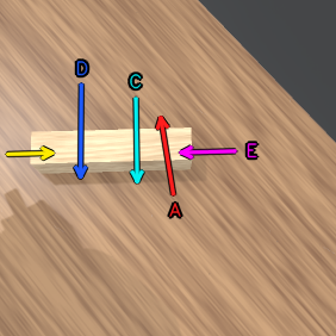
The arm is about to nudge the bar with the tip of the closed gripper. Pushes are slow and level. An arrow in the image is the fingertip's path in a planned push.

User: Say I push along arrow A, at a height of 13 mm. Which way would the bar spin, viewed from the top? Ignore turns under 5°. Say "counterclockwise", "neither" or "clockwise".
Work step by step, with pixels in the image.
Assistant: The push goes from (173, 194) to (160, 118).
In the image, it goes mostly up.
The center of mass is at (113, 151).
The push's line passes right of the center of mass.
Pushing up, right of the center of mass, turns it counterclockwise.
Answer: counterclockwise
